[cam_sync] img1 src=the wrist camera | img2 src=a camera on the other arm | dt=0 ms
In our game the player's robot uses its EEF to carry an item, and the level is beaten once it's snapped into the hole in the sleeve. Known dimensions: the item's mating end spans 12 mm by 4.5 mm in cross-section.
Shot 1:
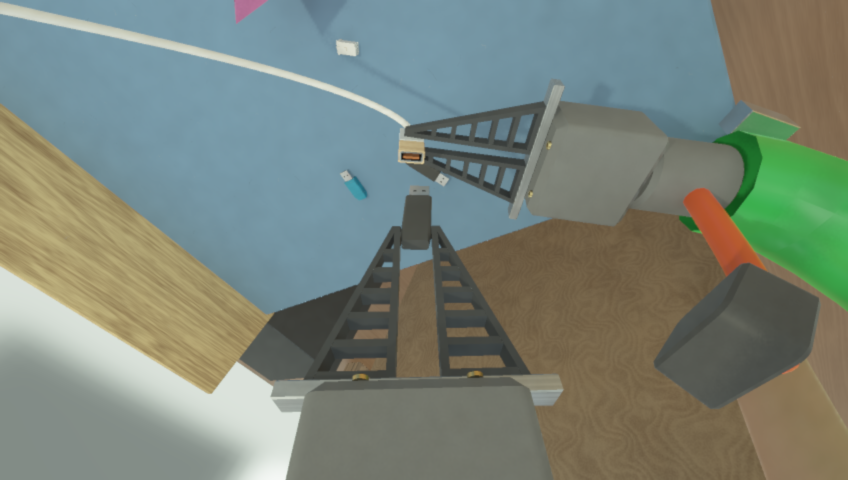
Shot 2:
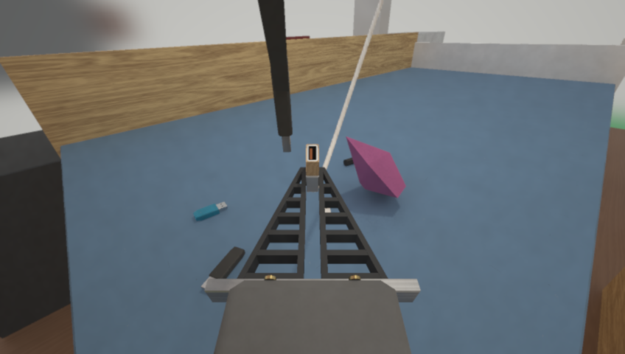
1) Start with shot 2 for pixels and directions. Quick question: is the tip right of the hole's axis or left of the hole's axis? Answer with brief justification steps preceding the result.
Tip at [287, 145], hole at [312, 152]
Gap along the axis ≈ 11.7 mm
Pushed straight in, it lands at [288, 159]
Its miss has a component of 24.3 px left
Scale that way ≈ 1.61 px/mm
Offset = 24.3 / 1.61 = 15.1 mm
Answer: left
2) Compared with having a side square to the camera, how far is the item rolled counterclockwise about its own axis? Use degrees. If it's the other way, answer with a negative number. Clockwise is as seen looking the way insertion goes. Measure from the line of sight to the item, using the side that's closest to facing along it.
-2
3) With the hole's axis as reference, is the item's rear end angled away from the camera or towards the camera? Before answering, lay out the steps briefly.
If it were straight, the item would be seen about 48° from end-on
It's seen about 51° from end-on
Its rear end leans 51 - 48 = 3° away from the camera, so its tip points towards the camera
Answer: away
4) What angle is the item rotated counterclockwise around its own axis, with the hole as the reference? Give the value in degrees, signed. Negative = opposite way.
5
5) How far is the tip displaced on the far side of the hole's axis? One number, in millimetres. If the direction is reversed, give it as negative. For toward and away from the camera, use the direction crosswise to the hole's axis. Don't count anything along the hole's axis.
-5.2
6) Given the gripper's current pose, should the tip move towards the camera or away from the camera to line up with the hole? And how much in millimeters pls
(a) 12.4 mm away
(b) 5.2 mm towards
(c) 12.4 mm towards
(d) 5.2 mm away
d
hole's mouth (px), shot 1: [411, 156]
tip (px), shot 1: [419, 188]
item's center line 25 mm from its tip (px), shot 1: [417, 213]
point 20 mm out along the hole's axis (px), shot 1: [411, 174]
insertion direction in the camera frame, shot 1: [-0.03, -0.68, 0.74]
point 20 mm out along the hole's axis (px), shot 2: [312, 127]
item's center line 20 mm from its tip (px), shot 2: [284, 115]
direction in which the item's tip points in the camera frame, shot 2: [0.00, 0.69, 0.72]
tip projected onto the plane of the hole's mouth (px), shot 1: [419, 178]
